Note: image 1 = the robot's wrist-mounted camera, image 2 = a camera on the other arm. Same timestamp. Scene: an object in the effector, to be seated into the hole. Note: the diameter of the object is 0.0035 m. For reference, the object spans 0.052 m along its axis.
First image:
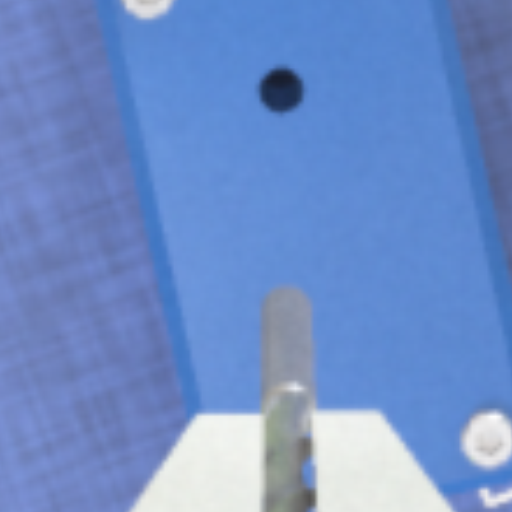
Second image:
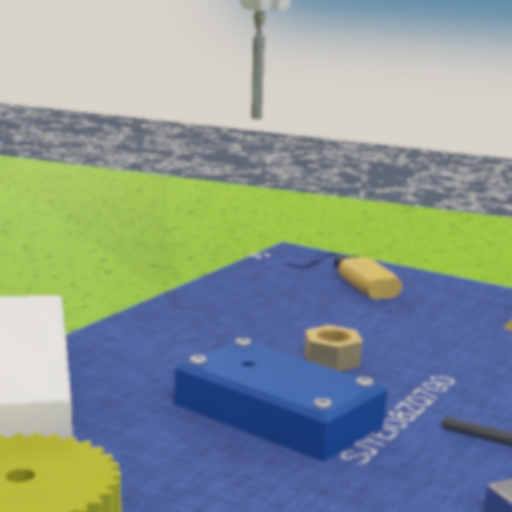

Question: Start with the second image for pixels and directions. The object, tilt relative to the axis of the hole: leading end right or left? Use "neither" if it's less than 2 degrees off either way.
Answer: neither
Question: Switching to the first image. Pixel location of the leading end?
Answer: (286, 309)
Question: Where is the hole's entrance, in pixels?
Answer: (281, 90)
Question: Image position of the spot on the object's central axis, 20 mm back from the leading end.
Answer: (287, 396)
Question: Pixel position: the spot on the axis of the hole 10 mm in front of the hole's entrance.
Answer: (282, 110)
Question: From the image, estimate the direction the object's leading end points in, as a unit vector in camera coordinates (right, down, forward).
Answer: [0.00, 0.01, 1.00]
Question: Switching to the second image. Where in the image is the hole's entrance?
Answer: (248, 364)
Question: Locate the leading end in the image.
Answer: (256, 119)
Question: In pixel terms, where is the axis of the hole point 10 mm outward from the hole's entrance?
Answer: (249, 335)
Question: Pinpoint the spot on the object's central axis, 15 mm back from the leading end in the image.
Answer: (258, 66)
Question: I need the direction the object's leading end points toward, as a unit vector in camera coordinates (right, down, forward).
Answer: [-0.05, 0.90, 0.42]
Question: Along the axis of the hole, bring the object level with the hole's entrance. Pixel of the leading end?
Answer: (247, 364)
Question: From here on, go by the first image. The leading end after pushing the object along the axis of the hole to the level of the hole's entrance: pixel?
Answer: (275, 91)
